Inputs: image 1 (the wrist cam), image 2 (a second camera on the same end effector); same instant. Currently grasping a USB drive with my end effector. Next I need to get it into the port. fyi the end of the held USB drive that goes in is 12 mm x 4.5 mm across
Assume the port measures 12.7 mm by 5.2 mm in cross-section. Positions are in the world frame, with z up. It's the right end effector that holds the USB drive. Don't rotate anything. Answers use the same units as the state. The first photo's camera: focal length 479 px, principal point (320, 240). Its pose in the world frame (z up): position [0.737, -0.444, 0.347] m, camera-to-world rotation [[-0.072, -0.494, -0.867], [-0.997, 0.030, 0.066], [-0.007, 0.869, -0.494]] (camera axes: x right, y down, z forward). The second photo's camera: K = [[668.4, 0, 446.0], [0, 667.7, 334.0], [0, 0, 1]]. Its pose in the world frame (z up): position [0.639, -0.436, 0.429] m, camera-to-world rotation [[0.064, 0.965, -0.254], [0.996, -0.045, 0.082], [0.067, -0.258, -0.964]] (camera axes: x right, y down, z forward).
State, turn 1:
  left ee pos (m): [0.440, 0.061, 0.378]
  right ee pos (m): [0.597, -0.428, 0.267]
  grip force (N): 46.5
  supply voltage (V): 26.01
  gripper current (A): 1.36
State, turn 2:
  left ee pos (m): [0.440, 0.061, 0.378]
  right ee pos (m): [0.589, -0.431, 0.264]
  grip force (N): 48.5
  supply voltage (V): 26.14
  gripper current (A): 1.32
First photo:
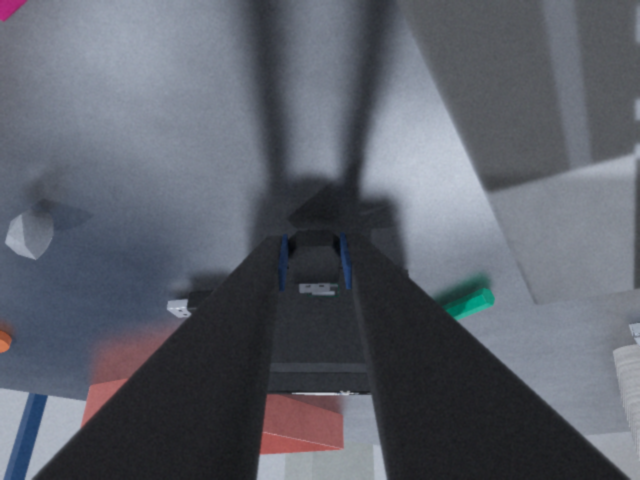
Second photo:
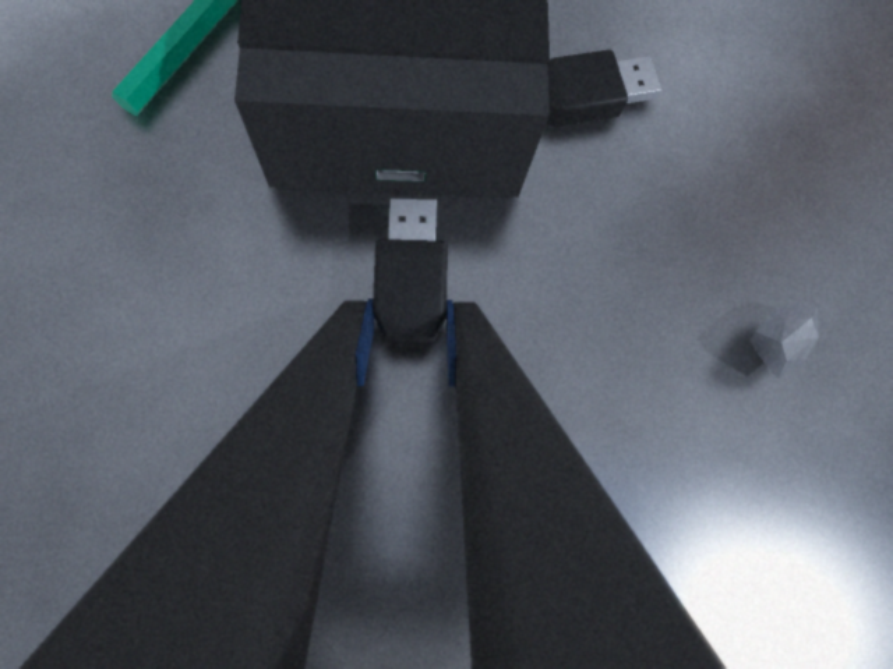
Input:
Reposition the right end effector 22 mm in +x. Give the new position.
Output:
[0.611, -0.431, 0.264]
